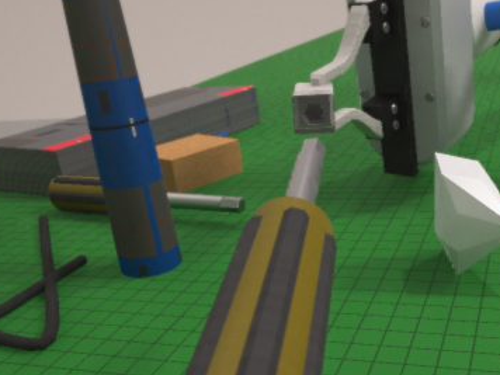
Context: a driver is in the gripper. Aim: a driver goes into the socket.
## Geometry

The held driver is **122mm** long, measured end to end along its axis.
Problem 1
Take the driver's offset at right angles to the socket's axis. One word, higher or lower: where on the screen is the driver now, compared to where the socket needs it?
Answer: higher
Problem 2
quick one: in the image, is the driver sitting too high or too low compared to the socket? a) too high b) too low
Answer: a
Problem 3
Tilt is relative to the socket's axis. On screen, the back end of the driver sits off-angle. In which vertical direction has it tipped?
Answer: Down
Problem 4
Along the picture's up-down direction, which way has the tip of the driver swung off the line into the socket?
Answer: Upward
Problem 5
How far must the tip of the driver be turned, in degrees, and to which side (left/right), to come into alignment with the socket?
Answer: 4.7 degrees, left
